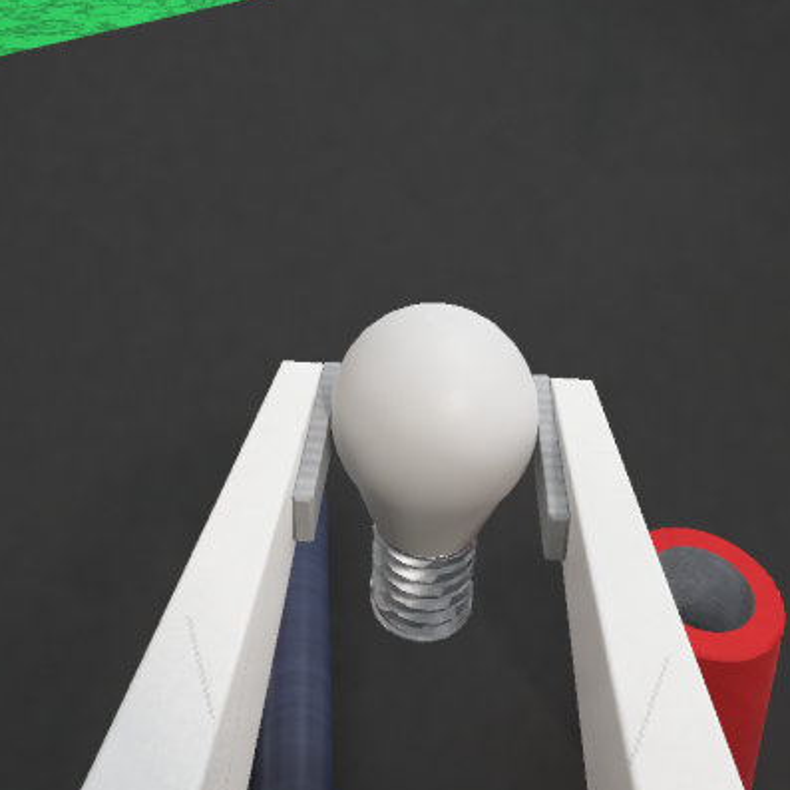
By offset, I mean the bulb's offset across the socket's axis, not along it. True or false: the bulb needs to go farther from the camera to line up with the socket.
True

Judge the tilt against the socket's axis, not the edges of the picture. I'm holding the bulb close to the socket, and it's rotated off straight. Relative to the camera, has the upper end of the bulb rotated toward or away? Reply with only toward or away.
away

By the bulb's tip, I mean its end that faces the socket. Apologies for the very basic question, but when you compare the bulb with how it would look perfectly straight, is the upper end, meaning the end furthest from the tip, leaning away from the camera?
Yes

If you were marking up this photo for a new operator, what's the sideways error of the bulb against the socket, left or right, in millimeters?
Left, 37.7 mm
